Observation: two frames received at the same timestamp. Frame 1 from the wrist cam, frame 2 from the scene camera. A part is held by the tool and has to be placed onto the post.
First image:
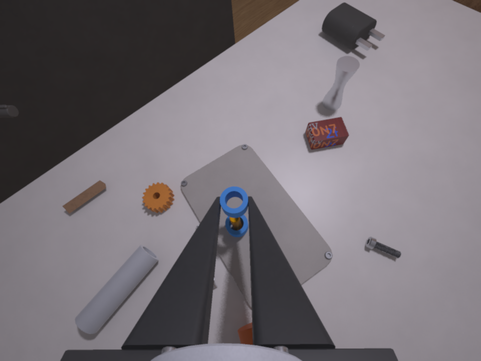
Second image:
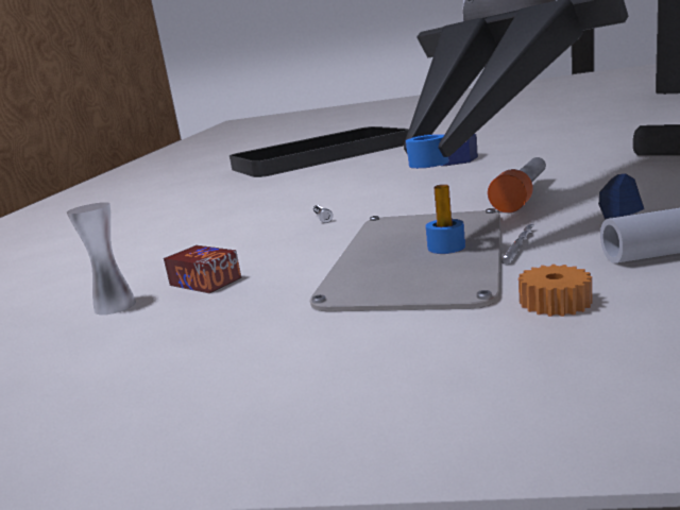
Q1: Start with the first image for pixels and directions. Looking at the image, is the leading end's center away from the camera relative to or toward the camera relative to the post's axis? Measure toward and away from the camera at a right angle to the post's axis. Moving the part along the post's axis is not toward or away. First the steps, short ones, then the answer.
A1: The first image: leading end at (235, 205), post at (234, 217)
The second image: leading end at (428, 164), post at (441, 185)
Let g be the gap along the axis, d the offset away from the first image's camera, and s the offset to the right in the first image
s ≈ 3.2 mm
In the first image it looks 8.2 mm out along the axis: 0.25 g + 0.97 d - 0.03 s = 8.2
In the second image it looks 10.6 mm out along the axis: 0.98 g - 0.21 d + 0.08 s = 10.6
Solving: g = 11.7 mm, d = 5.5 mm
So: away
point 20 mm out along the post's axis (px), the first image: (231, 210)
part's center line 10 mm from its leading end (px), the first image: (234, 200)
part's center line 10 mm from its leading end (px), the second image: (426, 143)
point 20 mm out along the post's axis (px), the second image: (437, 144)
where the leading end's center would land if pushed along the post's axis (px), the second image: (430, 188)
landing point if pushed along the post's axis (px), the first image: (236, 209)
